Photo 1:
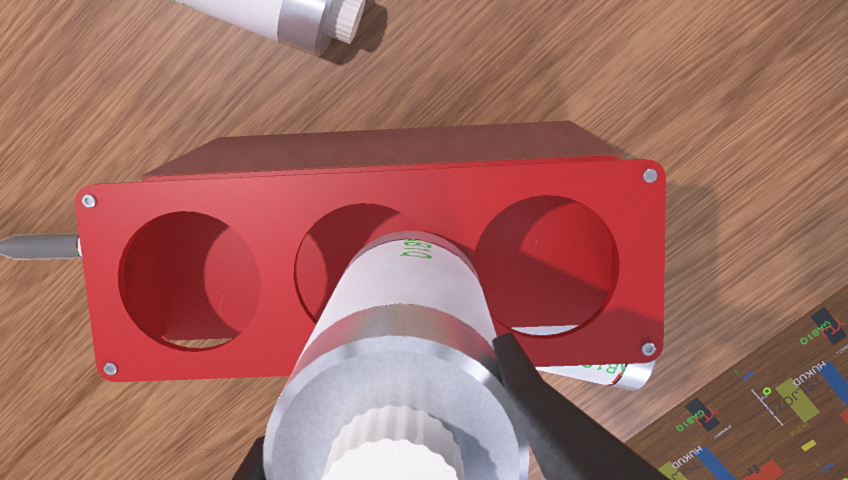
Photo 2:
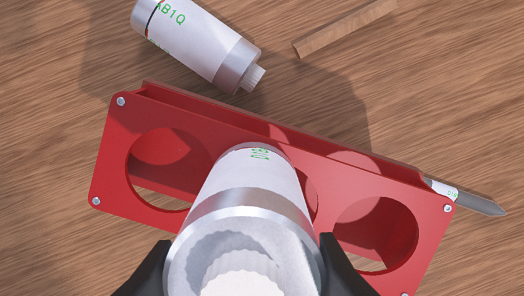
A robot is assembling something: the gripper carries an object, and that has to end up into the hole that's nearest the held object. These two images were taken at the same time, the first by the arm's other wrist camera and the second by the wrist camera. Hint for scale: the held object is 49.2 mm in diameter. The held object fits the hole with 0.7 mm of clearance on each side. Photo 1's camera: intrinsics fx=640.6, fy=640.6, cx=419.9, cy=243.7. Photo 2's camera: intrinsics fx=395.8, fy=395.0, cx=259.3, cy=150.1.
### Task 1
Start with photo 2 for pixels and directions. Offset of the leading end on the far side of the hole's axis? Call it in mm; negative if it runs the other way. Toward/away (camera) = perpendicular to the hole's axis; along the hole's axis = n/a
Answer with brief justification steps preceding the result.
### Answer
Photo 2: leading end at x=253, y=184, hole at x=274, y=204
Photo 1: leading end at x=410, y=299, hole at x=365, y=275
Let g be the gap along the axis, d the offset away from photo 2's camera, and s the offset to the right in photo 2
s ≈ -11.8 mm
In photo 2 it looks -12.0 mm out along the axis: 0.37 g + 0.92 d + 0.06 s = -12.0
In photo 1 it looks 0.3 mm out along the axis: 0.23 g - 0.65 d + 0.73 s = 0.3
Solving: g = 1.9 mm, d = -13.0 mm
Answer: -13.0
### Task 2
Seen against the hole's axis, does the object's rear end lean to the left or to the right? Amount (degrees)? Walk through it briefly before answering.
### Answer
Leading end at x=253, y=184
50 mm back along its center line: x=250, y=217
If it were straight, that would be at x=250, y=221
The difference has a component of 0.3 px to the right
At about 2.29 px/mm, that's 0.3 / 2.29 = 0.1 mm
Its rear end leans asin(0.1 / 50) = 0° that way
Answer: 0°
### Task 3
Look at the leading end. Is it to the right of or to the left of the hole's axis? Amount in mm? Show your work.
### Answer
Leading end at x=253, y=184, hole at x=274, y=204
Gap along the axis ≈ 2.0 mm
Pushed straight in, it lands at x=253, y=183
Its miss has a component of 20.7 px to the left
Scale that way ≈ 1.76 px/mm
Offset = 20.7 / 1.76 = 11.8 mm
Answer: 11.8 mm left
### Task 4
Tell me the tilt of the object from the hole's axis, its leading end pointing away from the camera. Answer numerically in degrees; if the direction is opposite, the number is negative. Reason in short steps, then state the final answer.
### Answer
If it were straight, the object would be seen about 19° from end-on
It's seen about 17° from end-on
Its rear end leans 19 - 17 = 2° nearer to the camera, so its leading end points further from the camera
Answer: 2
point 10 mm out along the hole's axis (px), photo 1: x=362, y=281
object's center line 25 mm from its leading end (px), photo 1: x=408, y=322
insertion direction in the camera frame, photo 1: [0.02, -0.16, 0.99]
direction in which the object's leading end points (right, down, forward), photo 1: [0.01, -0.20, 0.98]
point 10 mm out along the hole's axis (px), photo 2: x=274, y=211
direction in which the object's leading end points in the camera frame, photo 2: [0.01, -0.20, 0.98]
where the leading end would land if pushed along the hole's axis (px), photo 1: x=410, y=298
